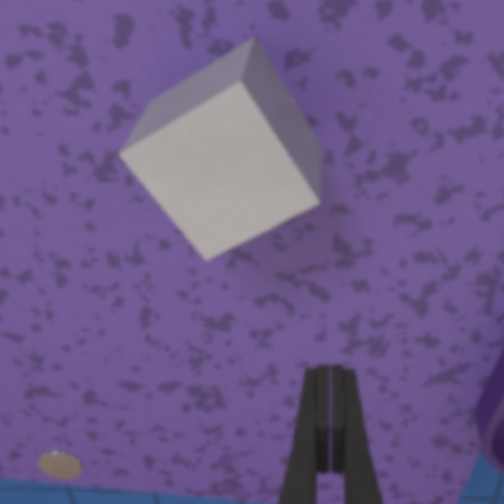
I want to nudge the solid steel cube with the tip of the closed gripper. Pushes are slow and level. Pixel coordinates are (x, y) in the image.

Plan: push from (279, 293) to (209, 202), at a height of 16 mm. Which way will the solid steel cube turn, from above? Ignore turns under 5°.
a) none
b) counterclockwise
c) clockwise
c
